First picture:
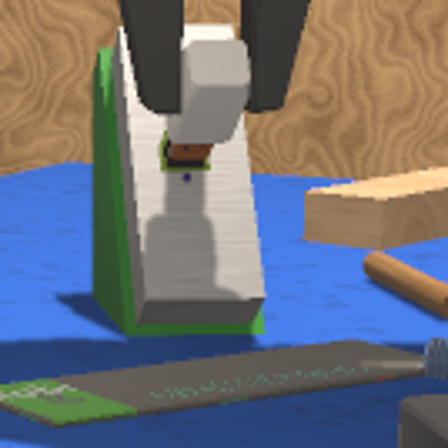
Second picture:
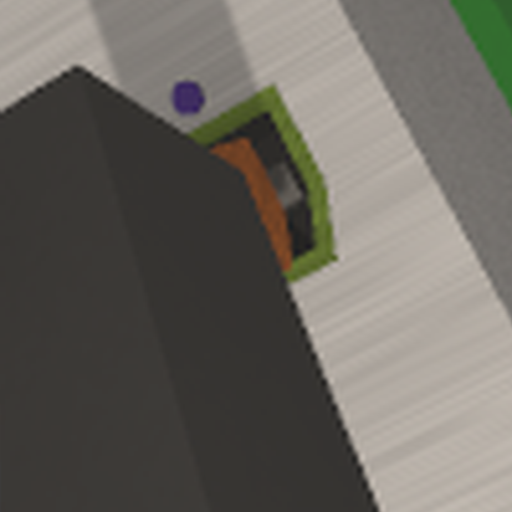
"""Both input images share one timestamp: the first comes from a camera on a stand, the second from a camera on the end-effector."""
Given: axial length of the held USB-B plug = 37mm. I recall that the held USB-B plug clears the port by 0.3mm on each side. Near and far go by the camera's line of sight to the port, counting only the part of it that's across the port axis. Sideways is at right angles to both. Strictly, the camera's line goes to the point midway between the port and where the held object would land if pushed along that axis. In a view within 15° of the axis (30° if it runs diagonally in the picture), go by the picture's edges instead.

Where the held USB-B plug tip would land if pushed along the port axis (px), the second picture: [239, 222]
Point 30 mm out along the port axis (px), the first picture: [207, 86]
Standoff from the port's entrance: 1.7 mm
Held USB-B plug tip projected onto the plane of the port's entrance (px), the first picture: [186, 147]
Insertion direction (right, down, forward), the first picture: [0.06, 0.42, 0.91]
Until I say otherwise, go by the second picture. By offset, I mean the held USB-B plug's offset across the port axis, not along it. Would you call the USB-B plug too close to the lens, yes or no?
No
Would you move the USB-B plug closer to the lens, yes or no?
Yes
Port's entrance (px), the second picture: [243, 205]
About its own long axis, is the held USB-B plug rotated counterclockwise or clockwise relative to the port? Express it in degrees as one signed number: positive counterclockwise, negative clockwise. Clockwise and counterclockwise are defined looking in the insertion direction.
0.0
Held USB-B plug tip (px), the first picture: [188, 144]
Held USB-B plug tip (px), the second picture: [225, 227]
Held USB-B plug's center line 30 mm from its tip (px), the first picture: [212, 79]
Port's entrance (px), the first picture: [183, 150]
